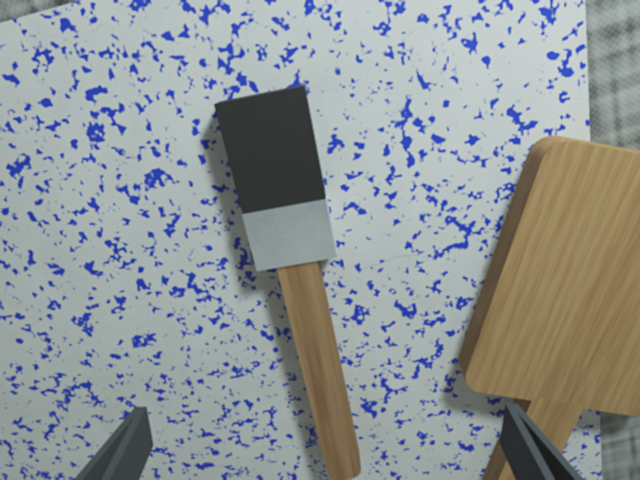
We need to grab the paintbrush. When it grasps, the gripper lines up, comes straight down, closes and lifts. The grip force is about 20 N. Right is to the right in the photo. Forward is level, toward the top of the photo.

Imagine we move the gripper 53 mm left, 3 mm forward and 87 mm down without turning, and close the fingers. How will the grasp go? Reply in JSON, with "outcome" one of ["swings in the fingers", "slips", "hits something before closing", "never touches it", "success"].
{"outcome": "hits something before closing"}
